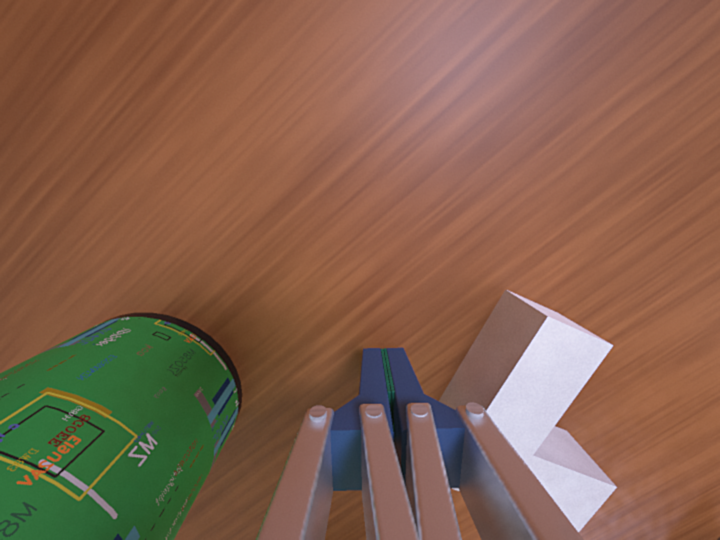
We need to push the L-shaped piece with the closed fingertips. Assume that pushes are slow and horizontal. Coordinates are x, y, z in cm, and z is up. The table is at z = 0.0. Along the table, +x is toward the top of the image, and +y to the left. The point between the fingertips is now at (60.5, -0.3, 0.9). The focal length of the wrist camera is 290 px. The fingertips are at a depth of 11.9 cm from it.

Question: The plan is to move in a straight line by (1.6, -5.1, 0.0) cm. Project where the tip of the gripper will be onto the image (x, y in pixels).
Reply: (512, 334)

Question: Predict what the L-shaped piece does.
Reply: It slides, and turns clockwise by about 25° (seen from above).

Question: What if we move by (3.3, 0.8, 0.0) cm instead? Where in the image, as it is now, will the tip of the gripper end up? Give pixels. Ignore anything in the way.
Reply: (362, 293)

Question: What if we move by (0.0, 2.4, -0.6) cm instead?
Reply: (326, 361)
